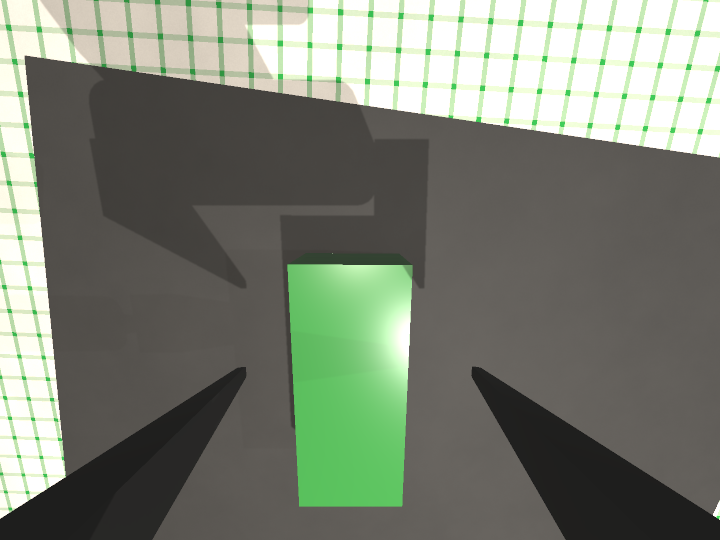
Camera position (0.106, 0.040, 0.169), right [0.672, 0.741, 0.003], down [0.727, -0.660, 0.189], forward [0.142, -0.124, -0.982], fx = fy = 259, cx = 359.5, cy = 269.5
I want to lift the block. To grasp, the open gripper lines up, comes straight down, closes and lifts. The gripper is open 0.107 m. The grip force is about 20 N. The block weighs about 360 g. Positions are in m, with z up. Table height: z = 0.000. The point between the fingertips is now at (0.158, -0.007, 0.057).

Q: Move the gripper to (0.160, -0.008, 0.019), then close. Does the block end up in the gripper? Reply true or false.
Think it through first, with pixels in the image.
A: Open fingertips: (273, 338) and (445, 338)
Their height above the table: 0.019 m
Way in: clear.
The fingers overlap it by 0.026 m from their tips.
Width at the pads: 0.061 m
Once gripped, the pads press on it head-on.
Weight: about 360 g
Center of mass: (351, 373), 0.022 m horizontally from the middle of where it's gripped
The pads can hold that.
Answer: true
